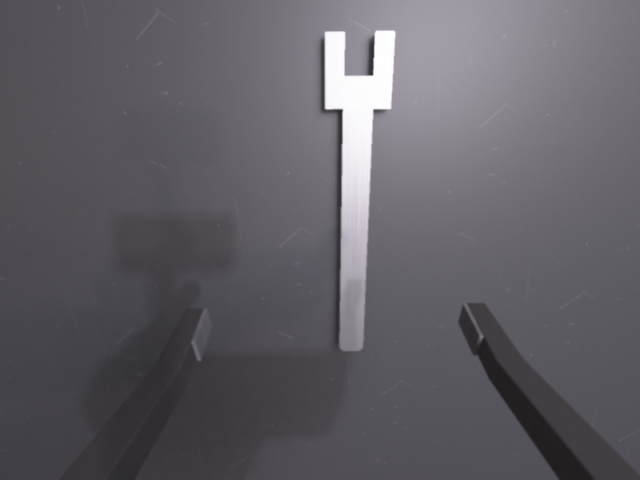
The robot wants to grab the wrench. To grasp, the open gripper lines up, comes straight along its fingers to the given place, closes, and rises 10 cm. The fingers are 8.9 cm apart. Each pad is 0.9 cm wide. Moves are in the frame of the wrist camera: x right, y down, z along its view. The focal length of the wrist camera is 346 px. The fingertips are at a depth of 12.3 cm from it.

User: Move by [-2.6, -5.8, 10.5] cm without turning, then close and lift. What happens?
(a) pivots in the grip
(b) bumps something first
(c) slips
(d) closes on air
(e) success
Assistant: b

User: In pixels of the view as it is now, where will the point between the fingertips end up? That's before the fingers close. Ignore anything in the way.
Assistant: [289, 192]

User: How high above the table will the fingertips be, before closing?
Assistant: 0.7 cm
